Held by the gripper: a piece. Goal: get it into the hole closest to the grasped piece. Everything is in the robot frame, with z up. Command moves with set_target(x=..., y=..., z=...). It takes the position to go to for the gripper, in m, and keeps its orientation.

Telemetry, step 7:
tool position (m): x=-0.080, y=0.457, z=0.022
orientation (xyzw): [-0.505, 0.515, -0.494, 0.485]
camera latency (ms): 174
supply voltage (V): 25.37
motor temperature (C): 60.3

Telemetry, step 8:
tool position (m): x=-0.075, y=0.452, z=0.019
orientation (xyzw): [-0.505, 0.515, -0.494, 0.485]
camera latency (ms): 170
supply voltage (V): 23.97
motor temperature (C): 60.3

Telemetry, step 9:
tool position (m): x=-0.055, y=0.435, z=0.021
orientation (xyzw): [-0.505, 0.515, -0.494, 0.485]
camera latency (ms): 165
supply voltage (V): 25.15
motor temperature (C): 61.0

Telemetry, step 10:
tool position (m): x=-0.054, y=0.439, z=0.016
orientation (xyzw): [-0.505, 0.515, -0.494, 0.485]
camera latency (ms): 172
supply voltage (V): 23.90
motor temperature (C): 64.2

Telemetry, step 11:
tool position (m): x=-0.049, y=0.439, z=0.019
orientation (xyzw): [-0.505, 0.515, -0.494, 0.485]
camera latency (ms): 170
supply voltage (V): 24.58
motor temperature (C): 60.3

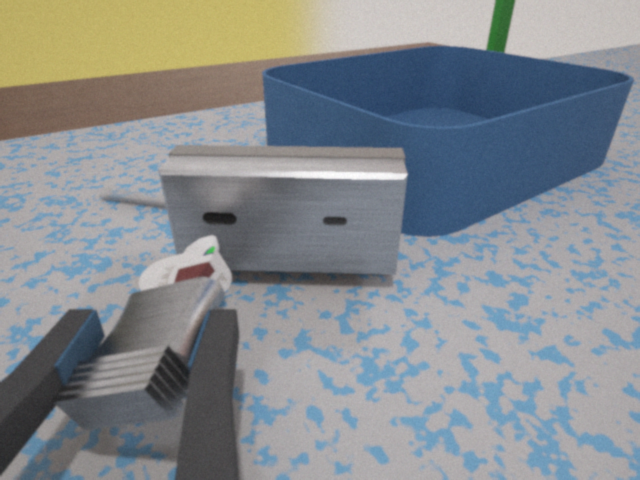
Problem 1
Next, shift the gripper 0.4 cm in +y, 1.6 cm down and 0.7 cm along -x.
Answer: set_target(x=-0.056, y=0.443, z=0.003)
